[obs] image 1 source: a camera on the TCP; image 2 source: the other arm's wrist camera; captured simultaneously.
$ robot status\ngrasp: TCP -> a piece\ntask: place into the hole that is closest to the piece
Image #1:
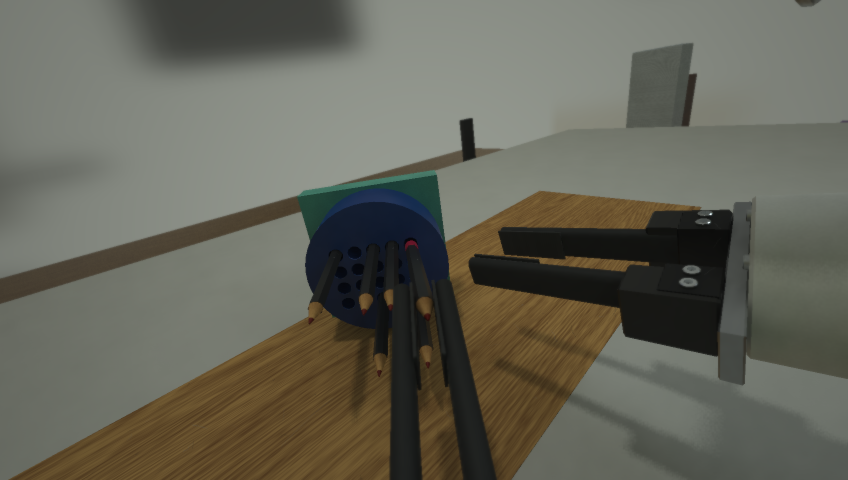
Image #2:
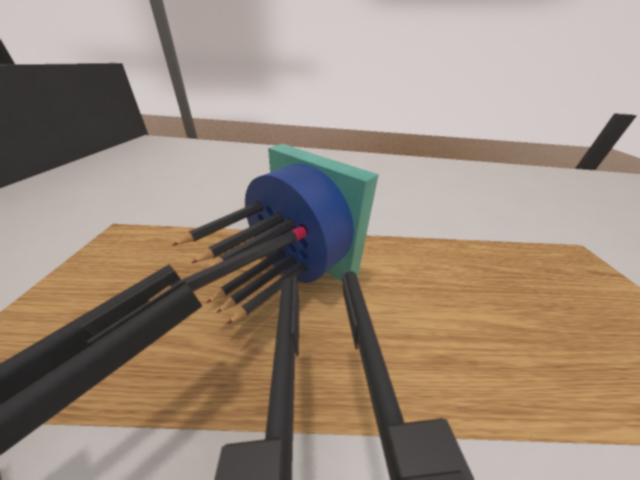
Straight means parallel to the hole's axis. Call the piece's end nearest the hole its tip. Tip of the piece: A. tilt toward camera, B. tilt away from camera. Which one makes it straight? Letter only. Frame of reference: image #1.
A
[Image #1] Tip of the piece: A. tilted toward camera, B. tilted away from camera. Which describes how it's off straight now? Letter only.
B
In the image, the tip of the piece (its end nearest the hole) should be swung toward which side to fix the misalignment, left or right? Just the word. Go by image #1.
right
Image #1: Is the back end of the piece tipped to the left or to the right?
right
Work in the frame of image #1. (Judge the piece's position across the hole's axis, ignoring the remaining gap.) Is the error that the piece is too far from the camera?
Yes
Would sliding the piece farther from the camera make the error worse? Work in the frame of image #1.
Yes
